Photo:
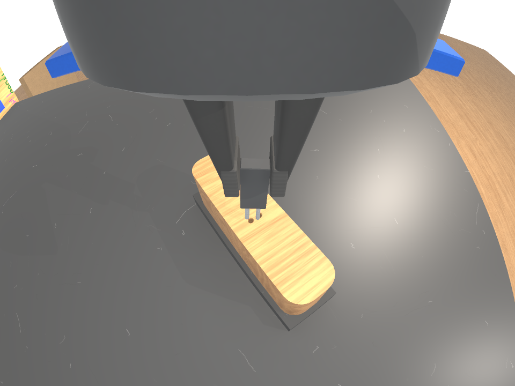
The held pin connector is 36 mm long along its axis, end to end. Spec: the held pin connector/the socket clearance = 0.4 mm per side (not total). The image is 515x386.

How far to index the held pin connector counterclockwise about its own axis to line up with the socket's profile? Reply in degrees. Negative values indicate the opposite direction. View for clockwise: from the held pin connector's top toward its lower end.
35.2
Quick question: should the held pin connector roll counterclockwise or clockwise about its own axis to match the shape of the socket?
Counterclockwise
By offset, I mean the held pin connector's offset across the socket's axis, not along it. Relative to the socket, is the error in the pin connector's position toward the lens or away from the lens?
Toward the lens
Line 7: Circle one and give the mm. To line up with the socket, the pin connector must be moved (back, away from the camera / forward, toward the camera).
Back, away from the camera, 1.5 mm
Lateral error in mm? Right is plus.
-1.2 mm
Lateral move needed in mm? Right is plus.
1.2 mm
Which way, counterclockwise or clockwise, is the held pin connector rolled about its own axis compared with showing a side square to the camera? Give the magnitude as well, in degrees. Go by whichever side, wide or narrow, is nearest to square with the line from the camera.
Counterclockwise, 1.7 degrees
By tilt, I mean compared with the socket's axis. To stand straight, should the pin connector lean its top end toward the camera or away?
toward
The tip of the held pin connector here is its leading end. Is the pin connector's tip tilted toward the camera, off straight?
Yes.
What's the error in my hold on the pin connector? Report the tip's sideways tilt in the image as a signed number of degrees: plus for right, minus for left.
-5.3°
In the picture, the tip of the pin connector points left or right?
left
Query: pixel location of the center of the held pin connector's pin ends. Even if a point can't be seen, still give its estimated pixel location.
(252, 218)
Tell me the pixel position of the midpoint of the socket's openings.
(254, 217)
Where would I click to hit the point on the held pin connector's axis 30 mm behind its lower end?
(254, 174)
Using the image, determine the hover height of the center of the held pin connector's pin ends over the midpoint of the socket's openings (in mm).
2.5 mm
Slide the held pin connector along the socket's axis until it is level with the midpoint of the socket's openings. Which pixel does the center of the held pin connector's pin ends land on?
(252, 220)
